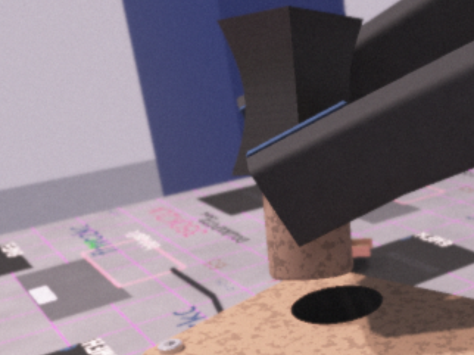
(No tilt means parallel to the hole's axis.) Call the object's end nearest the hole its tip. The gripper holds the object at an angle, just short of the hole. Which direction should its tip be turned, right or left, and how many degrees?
Right, 3 degrees
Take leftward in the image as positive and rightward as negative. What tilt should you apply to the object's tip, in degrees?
-3°
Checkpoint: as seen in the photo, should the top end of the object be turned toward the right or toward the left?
left
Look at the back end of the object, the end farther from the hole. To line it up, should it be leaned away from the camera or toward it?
Toward it
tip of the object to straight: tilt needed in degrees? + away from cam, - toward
+13°
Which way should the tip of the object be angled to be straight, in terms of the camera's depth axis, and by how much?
Away from the camera, 13°
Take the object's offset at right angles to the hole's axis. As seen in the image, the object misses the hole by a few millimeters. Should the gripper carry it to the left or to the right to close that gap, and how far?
To the right, 5.0 mm
